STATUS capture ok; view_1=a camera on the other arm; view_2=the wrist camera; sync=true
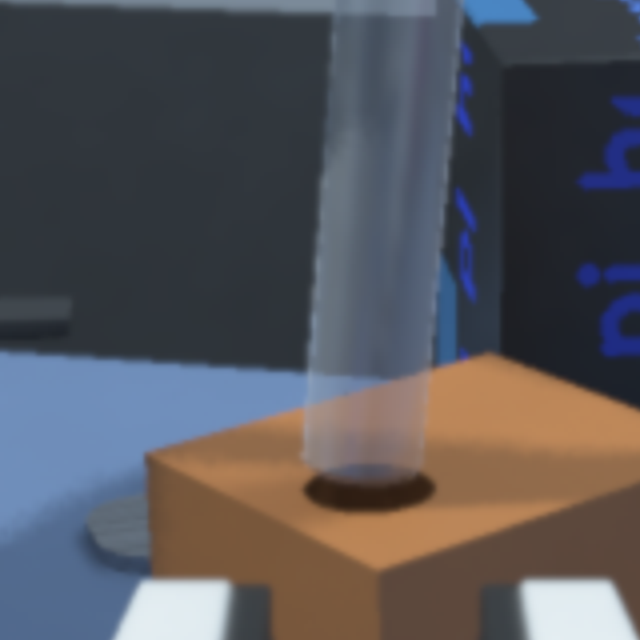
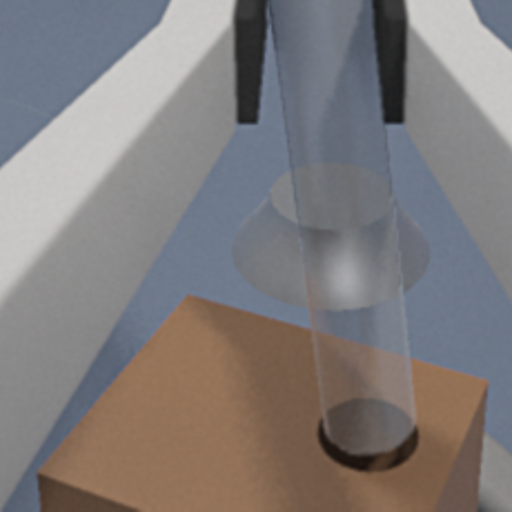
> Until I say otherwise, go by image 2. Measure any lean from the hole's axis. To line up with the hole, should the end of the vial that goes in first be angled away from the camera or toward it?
away
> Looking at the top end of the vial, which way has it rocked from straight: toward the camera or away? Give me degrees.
Away from the camera, 2°
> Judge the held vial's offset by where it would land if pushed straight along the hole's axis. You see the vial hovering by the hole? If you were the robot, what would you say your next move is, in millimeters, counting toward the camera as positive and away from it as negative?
-1 mm
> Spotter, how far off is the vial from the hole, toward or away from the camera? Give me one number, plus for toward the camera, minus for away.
+1 mm
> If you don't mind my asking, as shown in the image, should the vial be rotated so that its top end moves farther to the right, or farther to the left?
Its top end should move 7° farther to the right.
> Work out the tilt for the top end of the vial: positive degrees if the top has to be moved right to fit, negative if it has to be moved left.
+7°
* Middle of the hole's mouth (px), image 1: [369, 488]
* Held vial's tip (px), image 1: [361, 469]
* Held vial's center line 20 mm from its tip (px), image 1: [375, 290]
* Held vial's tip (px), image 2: [370, 425]
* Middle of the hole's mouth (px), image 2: [368, 433]
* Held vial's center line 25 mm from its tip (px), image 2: [353, 277]
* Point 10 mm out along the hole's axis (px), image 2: [370, 378]
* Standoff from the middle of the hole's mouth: 2 mm
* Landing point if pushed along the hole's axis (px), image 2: [370, 437]
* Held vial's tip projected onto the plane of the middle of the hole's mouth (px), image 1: [361, 487]
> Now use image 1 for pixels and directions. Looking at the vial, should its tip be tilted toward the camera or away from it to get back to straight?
away
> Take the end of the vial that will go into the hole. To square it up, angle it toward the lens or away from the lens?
Away from the lens
